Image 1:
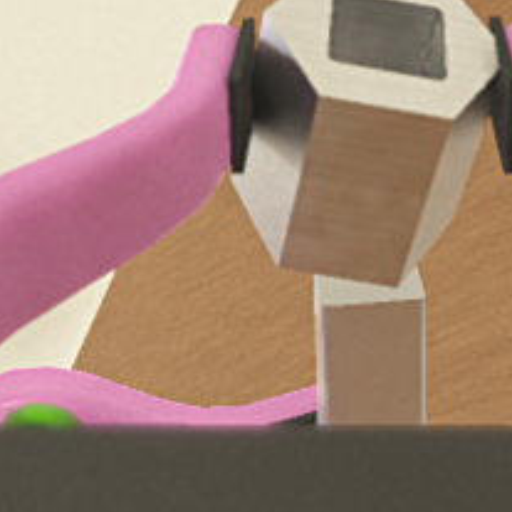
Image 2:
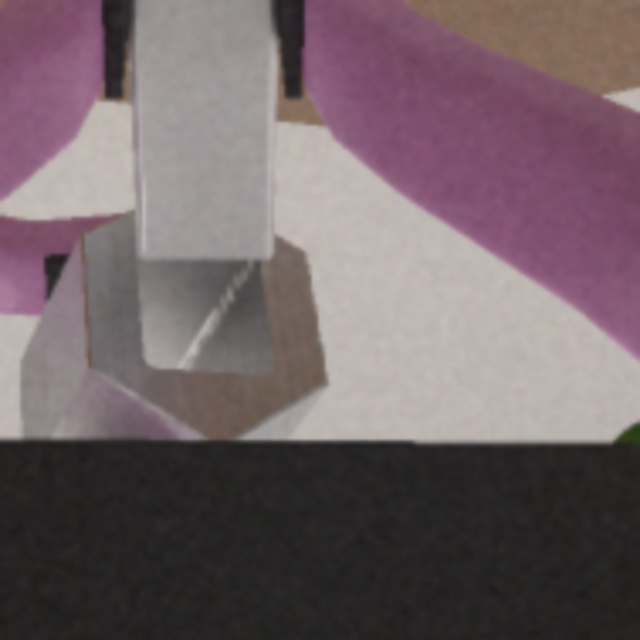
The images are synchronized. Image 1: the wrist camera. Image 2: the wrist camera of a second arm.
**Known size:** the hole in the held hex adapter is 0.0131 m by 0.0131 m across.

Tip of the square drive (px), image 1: [367, 272]
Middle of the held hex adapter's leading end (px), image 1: [342, 200]
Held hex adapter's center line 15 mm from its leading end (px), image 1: [366, 110]
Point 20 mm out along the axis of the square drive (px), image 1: [364, 125]
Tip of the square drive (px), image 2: [204, 207]
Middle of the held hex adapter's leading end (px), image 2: [204, 306]
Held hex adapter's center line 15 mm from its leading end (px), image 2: [160, 378]
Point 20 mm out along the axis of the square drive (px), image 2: [206, 348]
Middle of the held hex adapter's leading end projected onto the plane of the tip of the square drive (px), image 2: [203, 231]
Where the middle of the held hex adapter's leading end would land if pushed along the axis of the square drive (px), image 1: [343, 274]
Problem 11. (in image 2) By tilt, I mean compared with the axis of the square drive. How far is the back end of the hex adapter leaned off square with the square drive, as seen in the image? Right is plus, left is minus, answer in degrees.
-17.9°
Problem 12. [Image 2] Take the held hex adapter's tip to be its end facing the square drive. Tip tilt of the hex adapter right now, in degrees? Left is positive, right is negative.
-17.9°
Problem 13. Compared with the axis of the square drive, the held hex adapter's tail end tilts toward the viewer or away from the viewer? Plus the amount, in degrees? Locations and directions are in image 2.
10.7° away
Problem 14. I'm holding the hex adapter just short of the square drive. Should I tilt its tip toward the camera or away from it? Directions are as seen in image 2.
Away from the camera.
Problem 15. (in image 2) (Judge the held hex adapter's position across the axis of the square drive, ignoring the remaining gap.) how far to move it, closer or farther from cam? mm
farther, 3.0 mm
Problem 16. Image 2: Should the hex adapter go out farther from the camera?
Yes
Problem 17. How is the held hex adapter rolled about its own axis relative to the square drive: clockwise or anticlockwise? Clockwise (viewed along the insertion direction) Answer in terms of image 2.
Clockwise
